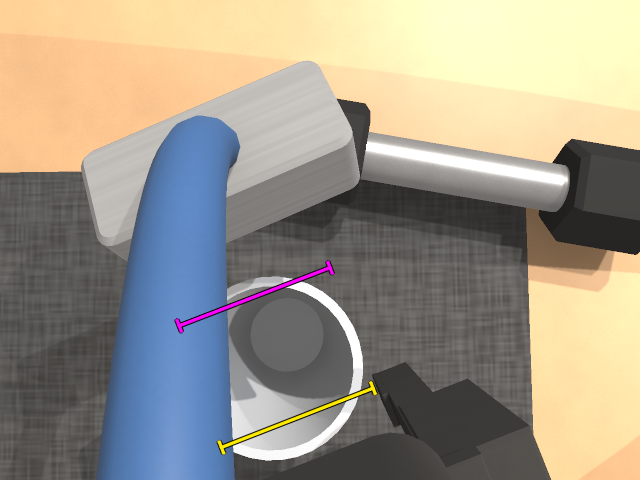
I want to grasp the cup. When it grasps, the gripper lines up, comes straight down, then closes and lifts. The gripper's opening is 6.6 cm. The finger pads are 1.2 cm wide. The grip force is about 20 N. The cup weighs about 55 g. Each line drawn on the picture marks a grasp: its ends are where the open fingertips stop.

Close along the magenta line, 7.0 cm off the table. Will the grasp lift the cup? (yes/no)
no
